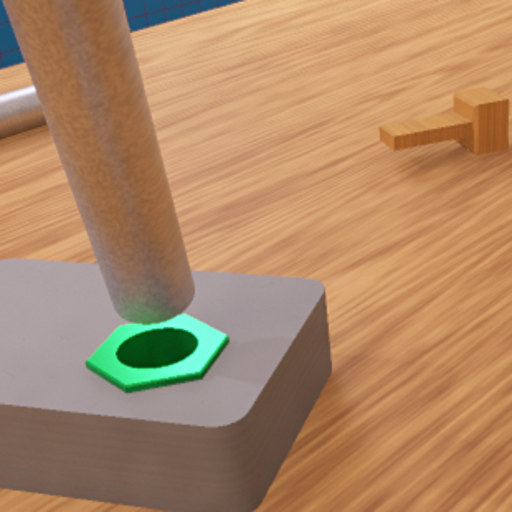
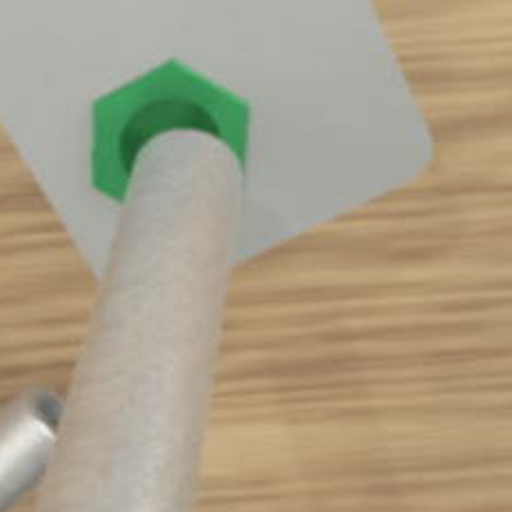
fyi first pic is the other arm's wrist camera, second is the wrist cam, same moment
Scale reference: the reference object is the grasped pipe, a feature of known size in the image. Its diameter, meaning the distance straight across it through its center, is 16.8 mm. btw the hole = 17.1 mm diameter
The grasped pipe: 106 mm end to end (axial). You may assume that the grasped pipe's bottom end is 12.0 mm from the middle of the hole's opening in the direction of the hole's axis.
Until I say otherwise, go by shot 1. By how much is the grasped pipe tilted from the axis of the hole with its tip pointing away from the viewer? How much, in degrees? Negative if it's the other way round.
19

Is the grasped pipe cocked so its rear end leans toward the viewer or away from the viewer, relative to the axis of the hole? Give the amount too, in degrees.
Toward, 19°

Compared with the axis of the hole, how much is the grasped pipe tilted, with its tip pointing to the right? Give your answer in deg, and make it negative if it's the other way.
4

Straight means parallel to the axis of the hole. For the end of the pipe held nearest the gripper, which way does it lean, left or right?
left
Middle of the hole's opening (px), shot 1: (157, 347)
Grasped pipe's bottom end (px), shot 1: (153, 293)
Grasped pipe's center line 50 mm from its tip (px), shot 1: (88, 82)
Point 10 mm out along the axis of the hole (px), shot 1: (149, 305)
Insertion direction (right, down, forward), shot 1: [0.06, 0.84, 0.54]
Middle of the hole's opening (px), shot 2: (169, 147)
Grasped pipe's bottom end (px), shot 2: (187, 174)
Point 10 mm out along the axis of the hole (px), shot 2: (176, 169)
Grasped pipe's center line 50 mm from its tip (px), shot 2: (134, 421)
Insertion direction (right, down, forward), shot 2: [0.02, -0.37, 0.93]
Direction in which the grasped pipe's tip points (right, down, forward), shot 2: [0.25, -0.58, 0.77]
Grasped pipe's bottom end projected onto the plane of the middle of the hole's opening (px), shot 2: (178, 148)
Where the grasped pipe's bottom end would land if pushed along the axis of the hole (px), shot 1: (163, 344)

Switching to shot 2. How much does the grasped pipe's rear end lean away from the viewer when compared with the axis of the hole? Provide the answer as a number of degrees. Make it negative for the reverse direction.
10

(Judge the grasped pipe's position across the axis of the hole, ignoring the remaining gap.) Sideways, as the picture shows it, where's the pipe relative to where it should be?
Too far right
